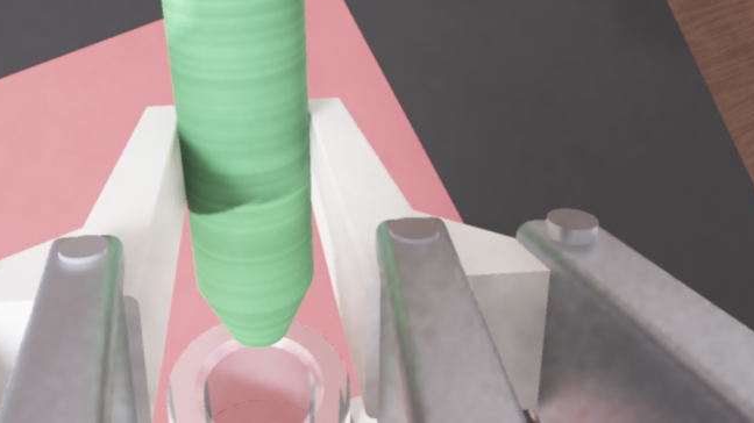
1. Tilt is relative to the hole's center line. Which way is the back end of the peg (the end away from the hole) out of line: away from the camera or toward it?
Away from the camera

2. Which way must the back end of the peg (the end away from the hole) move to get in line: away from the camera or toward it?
Toward it

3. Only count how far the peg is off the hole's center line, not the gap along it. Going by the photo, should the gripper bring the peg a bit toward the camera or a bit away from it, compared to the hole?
A bit toward the camera, 4 mm.

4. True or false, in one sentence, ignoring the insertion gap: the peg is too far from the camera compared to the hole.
True, it is too far from the camera.

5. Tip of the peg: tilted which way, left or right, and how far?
2° to the right

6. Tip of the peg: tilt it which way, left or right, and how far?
2° to the left

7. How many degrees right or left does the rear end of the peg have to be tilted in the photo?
2° right.
